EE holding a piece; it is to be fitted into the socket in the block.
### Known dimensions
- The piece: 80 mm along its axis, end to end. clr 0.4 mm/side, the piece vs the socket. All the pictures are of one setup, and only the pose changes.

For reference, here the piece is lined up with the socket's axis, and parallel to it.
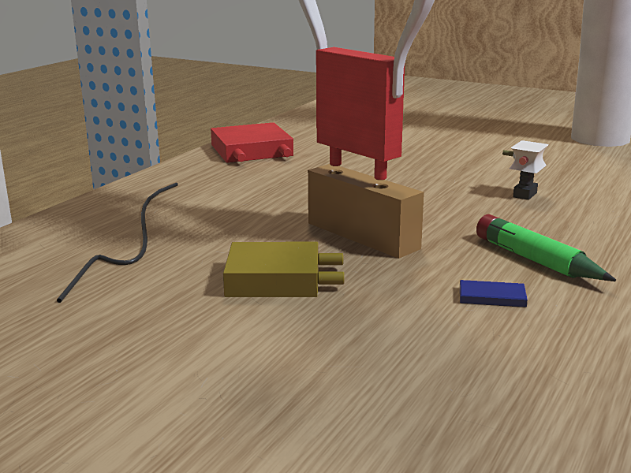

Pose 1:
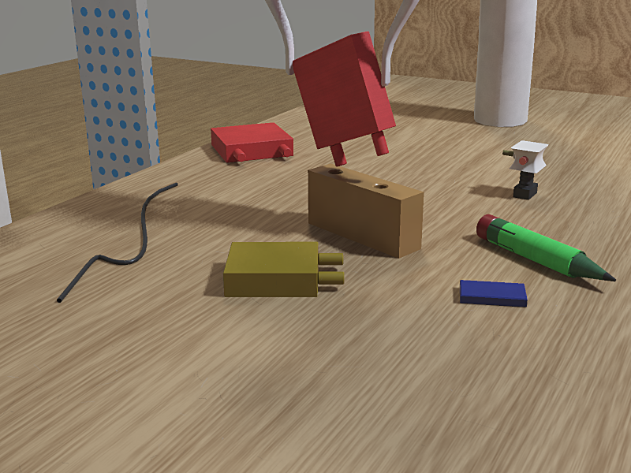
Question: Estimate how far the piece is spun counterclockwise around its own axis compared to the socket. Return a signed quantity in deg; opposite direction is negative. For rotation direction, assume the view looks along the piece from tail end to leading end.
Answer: 0

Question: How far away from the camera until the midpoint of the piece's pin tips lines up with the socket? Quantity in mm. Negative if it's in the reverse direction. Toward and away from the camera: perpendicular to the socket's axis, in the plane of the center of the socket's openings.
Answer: -3.9
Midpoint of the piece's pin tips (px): [361, 160]
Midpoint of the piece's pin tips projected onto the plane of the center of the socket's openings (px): [361, 177]

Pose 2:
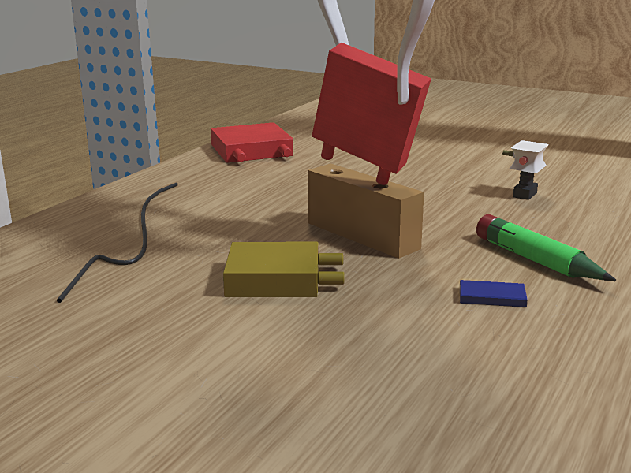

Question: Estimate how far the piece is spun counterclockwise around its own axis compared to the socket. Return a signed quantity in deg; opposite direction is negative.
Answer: 20

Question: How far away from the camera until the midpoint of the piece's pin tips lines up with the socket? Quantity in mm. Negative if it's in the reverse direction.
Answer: 2.3
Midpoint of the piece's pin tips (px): [353, 169]
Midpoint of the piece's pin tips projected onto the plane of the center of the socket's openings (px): [353, 179]

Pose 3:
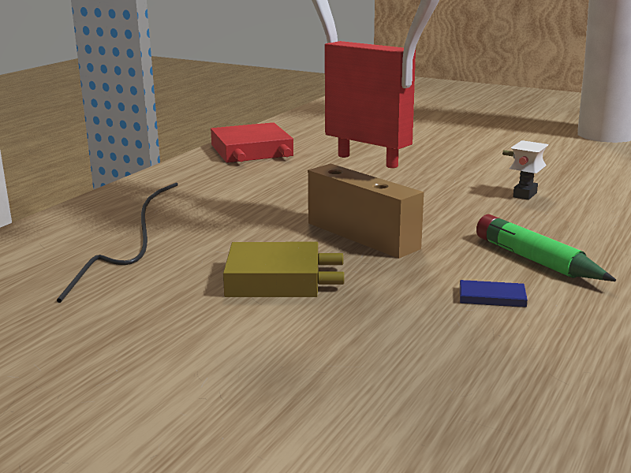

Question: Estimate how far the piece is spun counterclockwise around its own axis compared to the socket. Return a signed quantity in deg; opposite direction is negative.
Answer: 6

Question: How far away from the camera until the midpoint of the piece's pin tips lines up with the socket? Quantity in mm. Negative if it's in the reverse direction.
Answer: -17.9
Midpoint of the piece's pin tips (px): [367, 161]
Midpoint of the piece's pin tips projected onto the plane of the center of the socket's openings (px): [367, 171]
